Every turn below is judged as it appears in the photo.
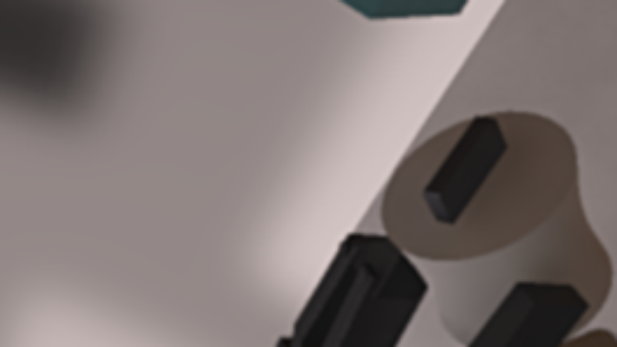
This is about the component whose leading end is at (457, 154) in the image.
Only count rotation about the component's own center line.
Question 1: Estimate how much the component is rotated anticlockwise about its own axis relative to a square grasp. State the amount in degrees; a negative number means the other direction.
+32

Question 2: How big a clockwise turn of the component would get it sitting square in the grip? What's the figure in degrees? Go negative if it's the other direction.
+32
